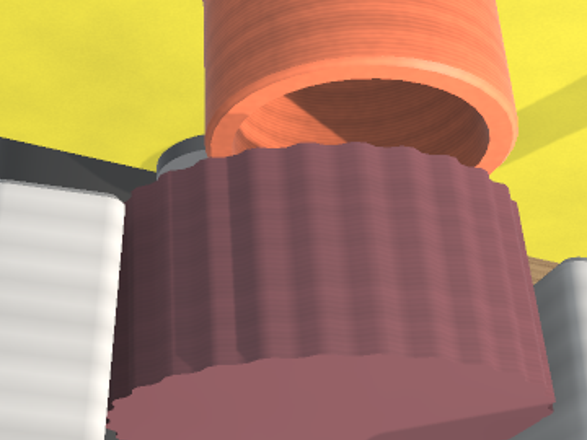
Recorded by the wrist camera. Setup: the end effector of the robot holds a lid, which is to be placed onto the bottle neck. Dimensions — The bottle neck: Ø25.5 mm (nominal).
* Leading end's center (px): (307, 232)
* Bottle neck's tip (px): (358, 148)
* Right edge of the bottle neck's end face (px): (512, 140)
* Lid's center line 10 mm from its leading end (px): (318, 361)
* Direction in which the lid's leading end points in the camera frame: [0.01, -0.84, 0.55]
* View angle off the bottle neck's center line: 60°
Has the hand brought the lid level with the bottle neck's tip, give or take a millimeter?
No
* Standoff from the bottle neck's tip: 8.5 mm
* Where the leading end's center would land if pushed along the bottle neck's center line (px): (301, 137)
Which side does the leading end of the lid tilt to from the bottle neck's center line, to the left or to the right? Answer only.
Left
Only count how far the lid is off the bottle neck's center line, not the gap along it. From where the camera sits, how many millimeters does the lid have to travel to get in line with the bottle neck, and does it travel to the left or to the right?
4.6 mm, to the right
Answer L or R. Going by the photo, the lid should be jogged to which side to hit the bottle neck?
R
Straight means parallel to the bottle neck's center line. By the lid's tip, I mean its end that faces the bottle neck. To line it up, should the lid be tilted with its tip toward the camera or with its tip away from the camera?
Tilt it 4° with its tip away from the camera.
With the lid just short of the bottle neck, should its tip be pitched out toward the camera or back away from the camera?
Back away from the camera
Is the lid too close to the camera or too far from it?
Too close
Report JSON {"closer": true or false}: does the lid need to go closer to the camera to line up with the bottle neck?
{"closer": false}
